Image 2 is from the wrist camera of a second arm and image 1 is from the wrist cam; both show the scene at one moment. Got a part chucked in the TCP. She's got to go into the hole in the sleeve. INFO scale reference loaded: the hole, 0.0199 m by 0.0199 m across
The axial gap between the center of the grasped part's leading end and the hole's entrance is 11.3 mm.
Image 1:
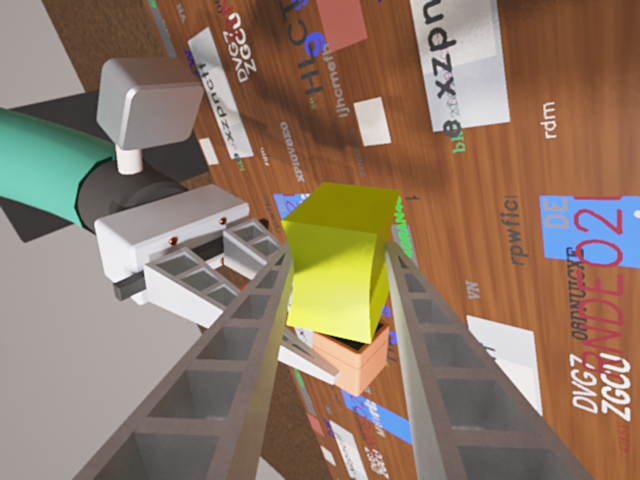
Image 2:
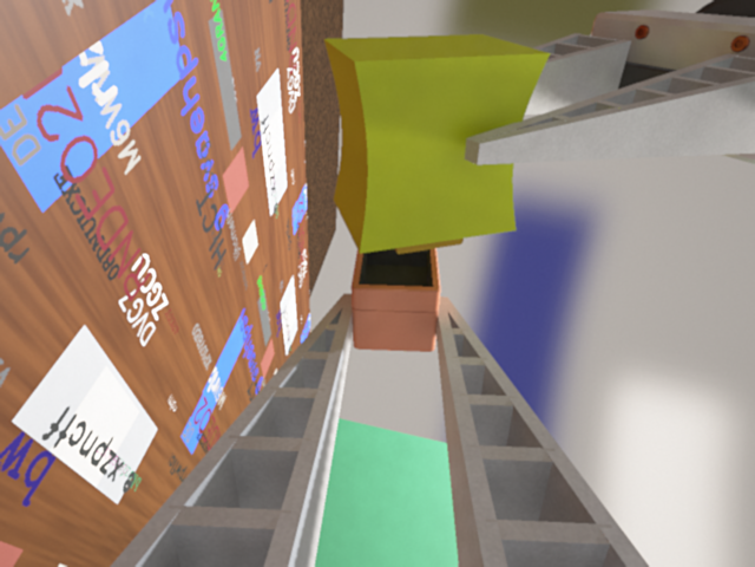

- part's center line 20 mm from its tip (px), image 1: [344, 273]
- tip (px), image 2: [418, 233]
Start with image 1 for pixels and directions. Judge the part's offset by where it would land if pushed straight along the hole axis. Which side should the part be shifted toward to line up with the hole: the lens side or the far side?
the far side
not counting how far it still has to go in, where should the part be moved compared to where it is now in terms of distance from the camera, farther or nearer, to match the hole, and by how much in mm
farther, 5 mm
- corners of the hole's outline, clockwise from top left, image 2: [366, 248], [427, 250], [430, 285], [361, 282]
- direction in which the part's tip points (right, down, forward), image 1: [0.00, 0.90, 0.44]
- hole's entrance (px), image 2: [396, 265]
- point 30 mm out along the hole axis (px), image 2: [399, 172]
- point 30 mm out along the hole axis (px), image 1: [353, 269]
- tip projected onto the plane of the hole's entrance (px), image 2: [416, 266]
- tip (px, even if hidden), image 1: [343, 313]
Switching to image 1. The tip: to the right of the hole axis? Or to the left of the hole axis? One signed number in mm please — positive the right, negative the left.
-3
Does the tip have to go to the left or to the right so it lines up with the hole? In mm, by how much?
3 mm right
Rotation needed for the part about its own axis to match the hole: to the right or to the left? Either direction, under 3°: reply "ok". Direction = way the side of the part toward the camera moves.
left
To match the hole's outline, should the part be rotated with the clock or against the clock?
with
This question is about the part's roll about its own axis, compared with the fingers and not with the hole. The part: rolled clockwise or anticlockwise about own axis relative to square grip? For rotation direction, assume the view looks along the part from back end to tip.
clockwise
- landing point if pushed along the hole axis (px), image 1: [343, 334]
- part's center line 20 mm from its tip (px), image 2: [422, 168]
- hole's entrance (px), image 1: [351, 327]
